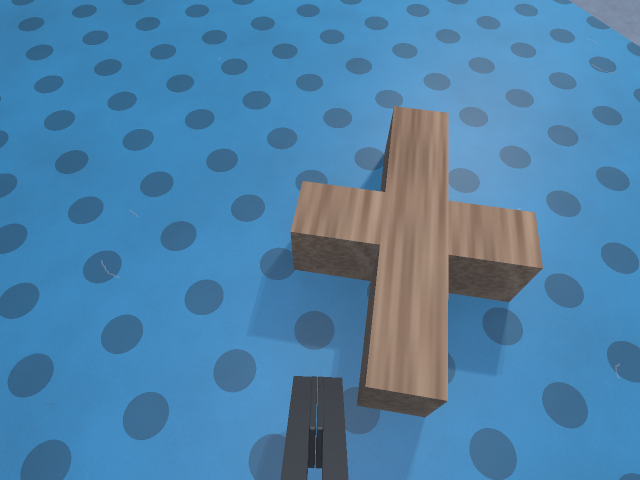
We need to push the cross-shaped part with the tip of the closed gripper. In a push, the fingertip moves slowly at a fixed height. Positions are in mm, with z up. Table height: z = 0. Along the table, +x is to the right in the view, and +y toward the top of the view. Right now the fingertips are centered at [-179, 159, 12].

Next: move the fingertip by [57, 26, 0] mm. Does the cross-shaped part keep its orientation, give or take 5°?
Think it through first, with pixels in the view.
The push goes from [317, 393] to [459, 325].
In the view, it goes mostly right.
The center of mass is at [407, 242]. Projected to the push's height, it's at [405, 247].
The push's line passes below the center of mass.
Pushing right, below the center of mass, turns it counterclockwise.
Answer: No.
